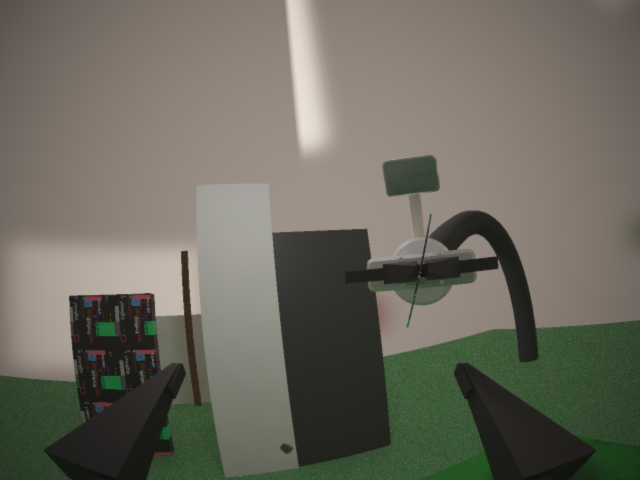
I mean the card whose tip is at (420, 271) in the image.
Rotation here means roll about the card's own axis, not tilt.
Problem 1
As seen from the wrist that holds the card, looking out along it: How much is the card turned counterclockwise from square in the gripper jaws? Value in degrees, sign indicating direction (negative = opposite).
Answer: 17
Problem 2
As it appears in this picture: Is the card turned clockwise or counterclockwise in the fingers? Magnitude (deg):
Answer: clockwise, 17°
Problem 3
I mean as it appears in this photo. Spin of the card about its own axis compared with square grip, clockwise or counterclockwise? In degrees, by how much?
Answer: clockwise, 17°
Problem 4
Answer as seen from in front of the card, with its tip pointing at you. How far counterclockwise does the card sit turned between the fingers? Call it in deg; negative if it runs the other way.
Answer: -17
